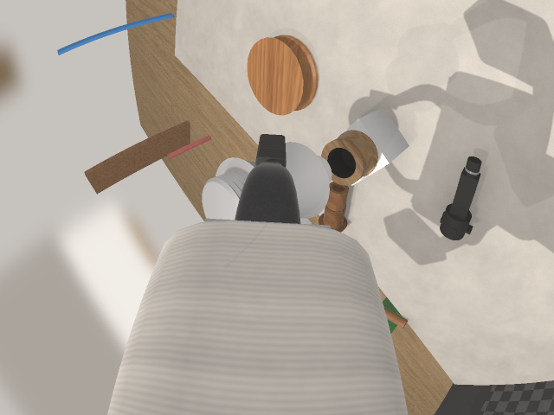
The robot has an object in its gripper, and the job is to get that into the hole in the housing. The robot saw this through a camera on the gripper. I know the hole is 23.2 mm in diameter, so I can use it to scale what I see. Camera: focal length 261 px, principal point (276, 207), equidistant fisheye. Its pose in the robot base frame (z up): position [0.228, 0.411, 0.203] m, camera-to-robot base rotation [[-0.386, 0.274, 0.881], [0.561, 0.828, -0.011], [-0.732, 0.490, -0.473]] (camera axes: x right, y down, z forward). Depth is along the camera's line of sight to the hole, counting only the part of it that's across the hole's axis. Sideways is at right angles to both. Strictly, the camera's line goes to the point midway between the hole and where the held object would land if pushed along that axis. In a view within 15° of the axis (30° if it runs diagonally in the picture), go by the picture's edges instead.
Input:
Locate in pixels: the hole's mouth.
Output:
(341, 163)
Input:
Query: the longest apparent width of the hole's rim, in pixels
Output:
32 px
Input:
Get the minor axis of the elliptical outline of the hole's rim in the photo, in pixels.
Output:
26 px
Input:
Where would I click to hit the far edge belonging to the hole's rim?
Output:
(330, 170)
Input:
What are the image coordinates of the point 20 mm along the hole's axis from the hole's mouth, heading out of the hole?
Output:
(327, 172)
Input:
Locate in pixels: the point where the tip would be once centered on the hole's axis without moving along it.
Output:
(320, 176)
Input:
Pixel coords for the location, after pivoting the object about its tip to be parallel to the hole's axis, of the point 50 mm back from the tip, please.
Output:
(263, 205)
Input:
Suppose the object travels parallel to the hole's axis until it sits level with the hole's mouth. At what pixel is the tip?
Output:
(338, 158)
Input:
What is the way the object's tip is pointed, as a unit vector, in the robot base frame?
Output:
[0.22, 0.09, -0.97]
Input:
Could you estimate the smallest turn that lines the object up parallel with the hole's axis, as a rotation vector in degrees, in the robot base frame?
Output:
[-5, 2, -1]
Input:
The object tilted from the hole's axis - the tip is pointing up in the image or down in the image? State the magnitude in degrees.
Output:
down, 5 degrees
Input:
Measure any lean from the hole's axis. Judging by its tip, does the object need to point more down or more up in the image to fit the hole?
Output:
up
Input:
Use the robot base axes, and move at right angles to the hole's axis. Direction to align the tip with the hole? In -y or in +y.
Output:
+y
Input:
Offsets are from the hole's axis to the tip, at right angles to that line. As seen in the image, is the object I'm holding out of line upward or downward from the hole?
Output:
upward
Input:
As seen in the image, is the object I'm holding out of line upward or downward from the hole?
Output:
upward
